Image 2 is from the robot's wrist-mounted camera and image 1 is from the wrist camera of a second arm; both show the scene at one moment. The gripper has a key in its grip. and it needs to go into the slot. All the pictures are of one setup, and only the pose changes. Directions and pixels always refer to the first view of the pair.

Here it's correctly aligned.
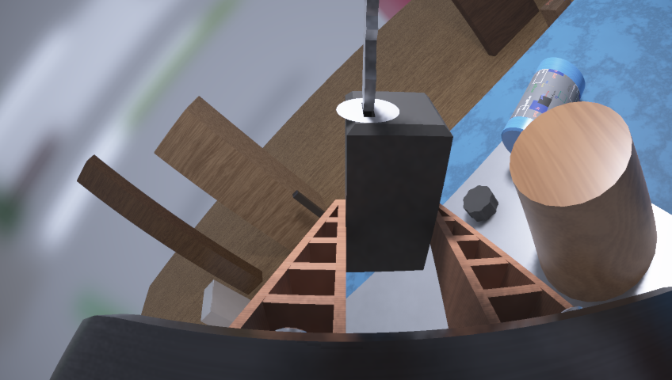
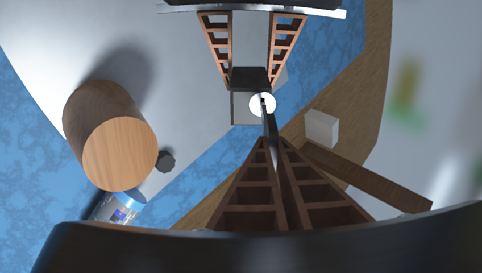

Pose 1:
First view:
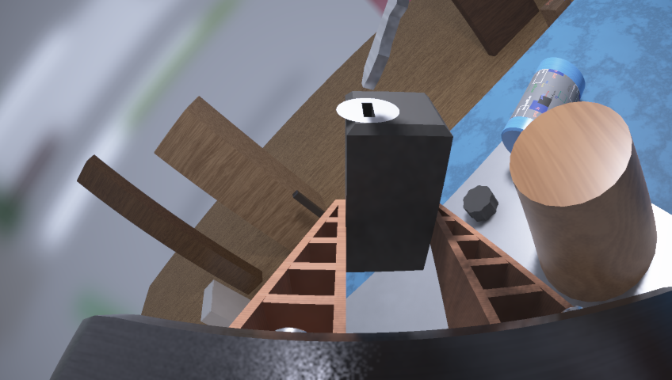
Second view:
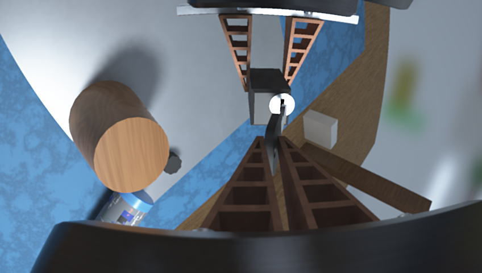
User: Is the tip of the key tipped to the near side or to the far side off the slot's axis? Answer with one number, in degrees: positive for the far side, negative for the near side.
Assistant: -1
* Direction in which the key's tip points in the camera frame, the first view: [-0.29, 0.77, 0.57]

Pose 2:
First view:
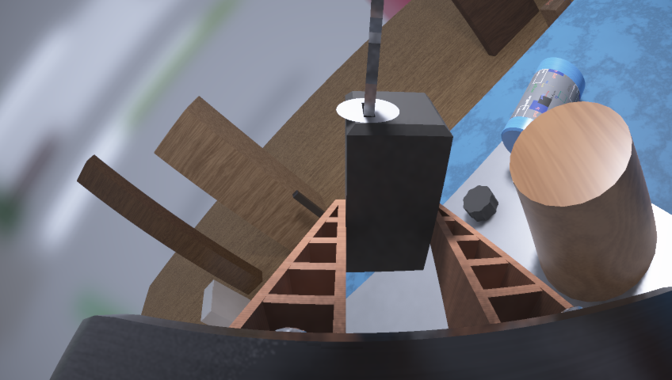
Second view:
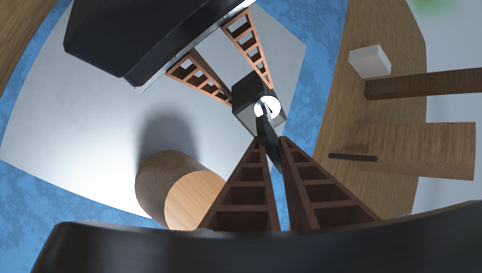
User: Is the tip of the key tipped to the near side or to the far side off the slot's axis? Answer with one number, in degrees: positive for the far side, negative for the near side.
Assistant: 1
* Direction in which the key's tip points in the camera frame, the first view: [-0.04, 0.79, 0.61]

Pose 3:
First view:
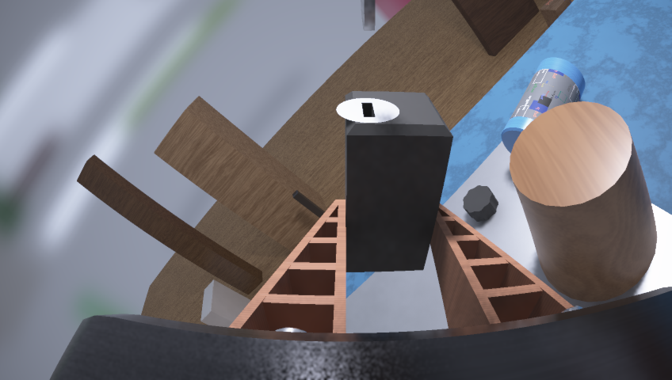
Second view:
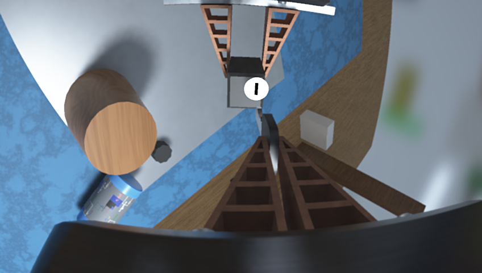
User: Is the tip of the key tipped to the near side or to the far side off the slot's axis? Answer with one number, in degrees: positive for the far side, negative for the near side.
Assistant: 4
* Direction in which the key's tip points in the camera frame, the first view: [0.06, 0.76, 0.65]
